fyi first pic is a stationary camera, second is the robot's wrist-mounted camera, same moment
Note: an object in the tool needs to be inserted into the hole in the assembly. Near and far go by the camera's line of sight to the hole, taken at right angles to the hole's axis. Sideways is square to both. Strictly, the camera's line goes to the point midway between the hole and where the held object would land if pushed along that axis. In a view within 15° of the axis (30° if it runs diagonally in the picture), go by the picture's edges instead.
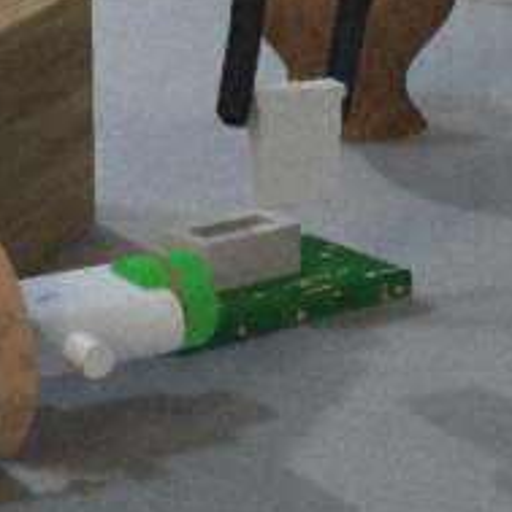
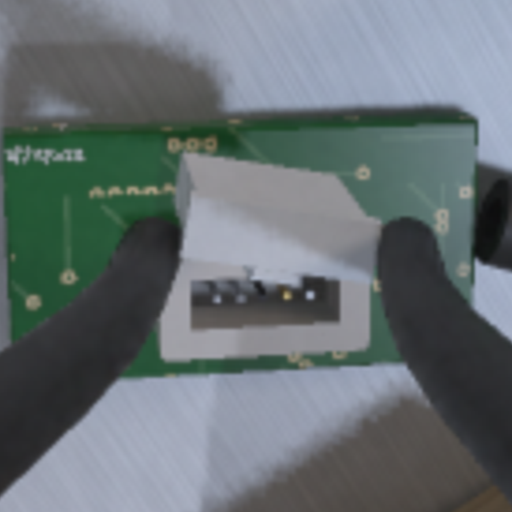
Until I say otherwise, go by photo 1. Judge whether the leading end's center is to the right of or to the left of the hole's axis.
right

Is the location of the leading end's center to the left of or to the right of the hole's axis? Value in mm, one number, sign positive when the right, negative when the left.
+11

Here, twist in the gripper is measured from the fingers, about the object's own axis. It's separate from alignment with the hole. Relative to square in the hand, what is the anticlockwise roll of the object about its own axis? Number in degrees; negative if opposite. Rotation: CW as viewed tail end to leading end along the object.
-11

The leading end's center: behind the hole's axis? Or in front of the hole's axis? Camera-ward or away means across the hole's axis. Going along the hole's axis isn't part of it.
in front

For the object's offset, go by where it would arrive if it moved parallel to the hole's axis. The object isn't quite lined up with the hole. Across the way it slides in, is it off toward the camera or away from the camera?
toward

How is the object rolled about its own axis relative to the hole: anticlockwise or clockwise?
clockwise

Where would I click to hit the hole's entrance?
(231, 226)

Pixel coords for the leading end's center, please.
(293, 201)

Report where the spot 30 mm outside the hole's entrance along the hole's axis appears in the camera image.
(230, 61)

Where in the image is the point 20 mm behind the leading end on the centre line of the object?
(294, 88)

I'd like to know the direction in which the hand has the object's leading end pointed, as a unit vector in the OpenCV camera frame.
[0.01, 0.98, 0.22]

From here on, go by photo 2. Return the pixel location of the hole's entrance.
(265, 301)

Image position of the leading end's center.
(254, 187)

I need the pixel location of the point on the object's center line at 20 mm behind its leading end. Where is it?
(282, 239)

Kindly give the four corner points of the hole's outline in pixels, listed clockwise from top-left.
(189, 280), (340, 273), (339, 322), (190, 330)

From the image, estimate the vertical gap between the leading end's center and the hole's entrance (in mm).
8 mm

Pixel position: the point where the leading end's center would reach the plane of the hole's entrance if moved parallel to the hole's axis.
(245, 170)

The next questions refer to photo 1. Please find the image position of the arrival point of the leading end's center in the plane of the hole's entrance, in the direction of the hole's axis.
(293, 243)

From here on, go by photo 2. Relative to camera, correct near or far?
Far
